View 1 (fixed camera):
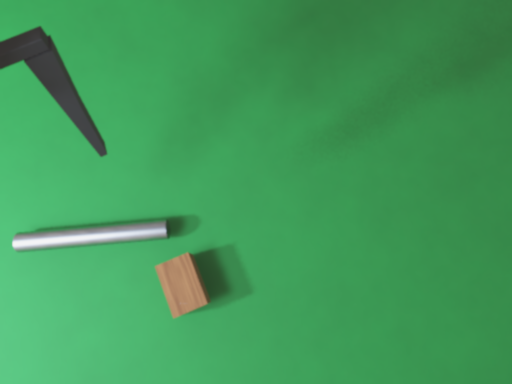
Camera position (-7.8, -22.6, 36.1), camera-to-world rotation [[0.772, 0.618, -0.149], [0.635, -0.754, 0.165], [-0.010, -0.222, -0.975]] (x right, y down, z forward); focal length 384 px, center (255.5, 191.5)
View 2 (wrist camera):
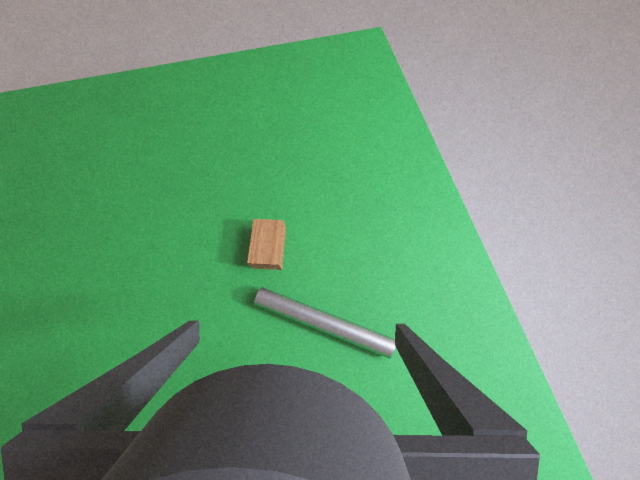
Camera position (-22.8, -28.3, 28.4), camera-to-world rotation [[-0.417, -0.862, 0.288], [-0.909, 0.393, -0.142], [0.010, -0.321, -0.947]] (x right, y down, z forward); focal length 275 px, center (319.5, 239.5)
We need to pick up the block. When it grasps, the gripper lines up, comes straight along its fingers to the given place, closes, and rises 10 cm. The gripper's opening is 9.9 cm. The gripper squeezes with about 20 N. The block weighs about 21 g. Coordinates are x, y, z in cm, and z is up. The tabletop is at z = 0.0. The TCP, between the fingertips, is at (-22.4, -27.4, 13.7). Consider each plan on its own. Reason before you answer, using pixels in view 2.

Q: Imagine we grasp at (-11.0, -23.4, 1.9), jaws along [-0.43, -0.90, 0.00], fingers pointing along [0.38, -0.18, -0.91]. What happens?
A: Open fingertips: (175, 241) and (273, 243)
Their height above the table: 1.9 cm
Way in: a finger hits the block at (272, 248).
Answer: A finger hits the block on the way in.

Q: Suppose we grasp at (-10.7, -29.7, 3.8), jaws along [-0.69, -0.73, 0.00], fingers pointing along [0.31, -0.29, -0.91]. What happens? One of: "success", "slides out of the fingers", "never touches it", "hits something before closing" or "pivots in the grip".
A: Open fingertips: (232, 194) and (326, 224)
Their height above the table: 3.8 cm
Way in: clear.
Between the pads: nothing. They close 2.7 cm to the side of it.
Answer: never touches it

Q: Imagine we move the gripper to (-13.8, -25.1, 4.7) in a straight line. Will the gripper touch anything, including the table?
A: Path of the gripper's tip: (297, 332) to (242, 252)
Height above the table: 13.7 cm to 4.7 cm
Nothing is in the way.
Answer: No

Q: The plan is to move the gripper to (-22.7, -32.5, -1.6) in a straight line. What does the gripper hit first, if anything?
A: Path of the gripper's tip: (297, 332) to (353, 314)
Height above the table: 13.7 cm to -1.6 cm
After 12.7 cm, a finger hits the steel rod at (294, 314).
Answer: The steel rod

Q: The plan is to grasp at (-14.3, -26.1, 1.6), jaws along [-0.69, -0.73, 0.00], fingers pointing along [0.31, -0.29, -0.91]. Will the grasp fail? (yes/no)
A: Open fingertips: (217, 246) and (309, 277)
Their height above the table: 1.6 cm
Way in: clear.
The fingers overlap it by 1.1 cm from their tips.
Width at the pads: 3.2 cm
Once gripped, the pads press on it about 5° from head-on.
Weight: about 21 g
Center of mass: (267, 244)
The pads can hold that.
Answer: no

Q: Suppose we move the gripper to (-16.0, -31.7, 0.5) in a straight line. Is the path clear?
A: Path of the gripper's tip: (297, 332) to (320, 256)
Height above the table: 13.7 cm to 0.5 cm
After 13.1 cm, a finger hits the block at (267, 264).
Answer: No.

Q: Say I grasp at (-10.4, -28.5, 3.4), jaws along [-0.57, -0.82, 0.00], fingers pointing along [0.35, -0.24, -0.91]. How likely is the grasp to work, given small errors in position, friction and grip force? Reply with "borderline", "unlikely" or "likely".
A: Open fingertips: (218, 203) and (315, 220)
Their height above the table: 3.4 cm
Way in: clear.
Between the pads: nothing. They close 0.9 cm short of it.
Answer: unlikely

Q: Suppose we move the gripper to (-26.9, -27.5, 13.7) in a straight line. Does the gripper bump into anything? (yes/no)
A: Path of the gripper's tip: (297, 332) to (339, 425)
Height above the table: 13.7 cm to 13.7 cm
Nothing is in the way.
Answer: no
